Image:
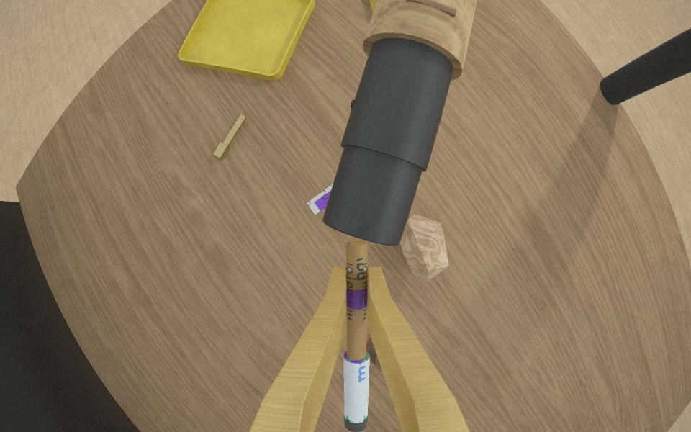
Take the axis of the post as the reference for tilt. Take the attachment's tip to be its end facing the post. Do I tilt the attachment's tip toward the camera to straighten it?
No.
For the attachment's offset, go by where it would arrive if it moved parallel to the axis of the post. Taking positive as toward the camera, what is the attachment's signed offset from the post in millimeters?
+59.8 mm
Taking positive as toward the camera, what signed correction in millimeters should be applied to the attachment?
-59.8 mm
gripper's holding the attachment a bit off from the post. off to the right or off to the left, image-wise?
to the right
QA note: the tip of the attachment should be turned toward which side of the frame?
Right
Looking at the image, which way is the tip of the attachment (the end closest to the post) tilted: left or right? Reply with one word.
left
